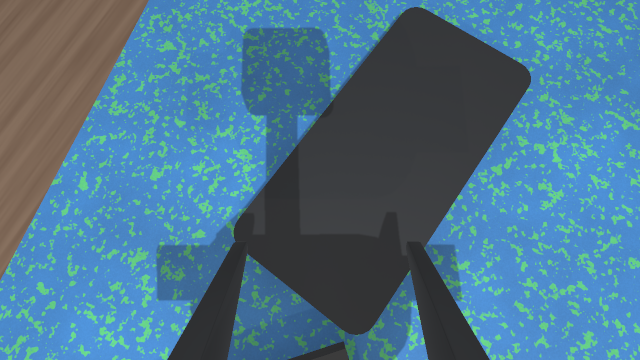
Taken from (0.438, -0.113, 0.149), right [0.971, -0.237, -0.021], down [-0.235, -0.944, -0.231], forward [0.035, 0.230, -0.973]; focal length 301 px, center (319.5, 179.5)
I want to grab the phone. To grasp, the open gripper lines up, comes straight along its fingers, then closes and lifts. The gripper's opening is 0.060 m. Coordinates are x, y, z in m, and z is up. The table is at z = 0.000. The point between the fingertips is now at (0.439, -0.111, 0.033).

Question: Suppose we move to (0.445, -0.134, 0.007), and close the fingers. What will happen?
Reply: It slips out as the fingers close.
